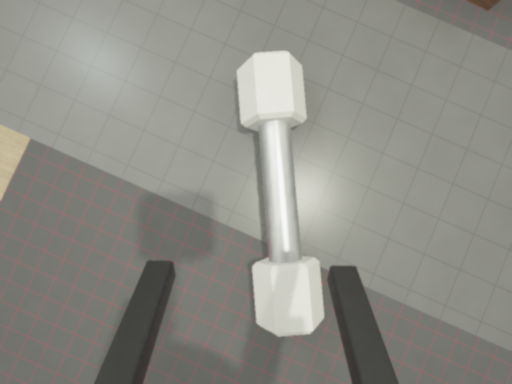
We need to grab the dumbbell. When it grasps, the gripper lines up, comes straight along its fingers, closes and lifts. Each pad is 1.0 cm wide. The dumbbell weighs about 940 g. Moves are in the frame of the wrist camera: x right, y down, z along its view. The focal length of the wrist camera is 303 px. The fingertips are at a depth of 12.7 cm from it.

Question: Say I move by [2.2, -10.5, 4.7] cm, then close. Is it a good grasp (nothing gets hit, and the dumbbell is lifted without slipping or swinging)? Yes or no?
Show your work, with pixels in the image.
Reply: Open fingertips: [236, 65] and [347, 68]
Their height above the table: 7.4 cm
Way in: clear.
Between the pads: nothing. They close 3.5 cm short of it.
Answer: No
